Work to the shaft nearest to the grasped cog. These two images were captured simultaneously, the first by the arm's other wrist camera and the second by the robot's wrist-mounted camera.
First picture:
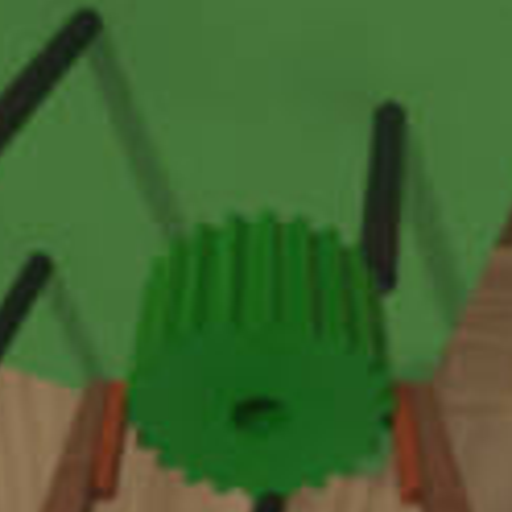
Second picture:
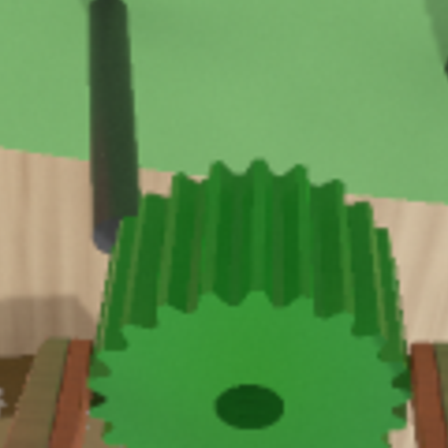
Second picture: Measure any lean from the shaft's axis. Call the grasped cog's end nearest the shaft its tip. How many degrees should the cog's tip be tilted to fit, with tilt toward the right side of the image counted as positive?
-8°

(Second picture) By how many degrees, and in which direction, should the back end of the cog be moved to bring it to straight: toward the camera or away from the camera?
3°, away from the camera
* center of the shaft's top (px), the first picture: [376, 279]
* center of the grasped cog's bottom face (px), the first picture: [262, 305]
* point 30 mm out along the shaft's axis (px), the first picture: [361, 424]
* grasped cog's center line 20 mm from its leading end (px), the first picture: [260, 409]
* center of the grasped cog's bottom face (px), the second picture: [252, 272]
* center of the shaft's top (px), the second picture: [118, 237]
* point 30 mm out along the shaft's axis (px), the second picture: [129, 429]
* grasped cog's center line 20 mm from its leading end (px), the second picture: [249, 398]
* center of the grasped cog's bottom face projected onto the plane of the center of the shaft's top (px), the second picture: [244, 226]
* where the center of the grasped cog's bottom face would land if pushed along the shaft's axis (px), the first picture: [270, 272]

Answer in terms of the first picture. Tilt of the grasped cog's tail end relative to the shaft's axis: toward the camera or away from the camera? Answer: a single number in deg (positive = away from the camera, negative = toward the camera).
2

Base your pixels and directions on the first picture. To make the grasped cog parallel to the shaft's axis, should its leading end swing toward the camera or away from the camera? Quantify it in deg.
away, 2°
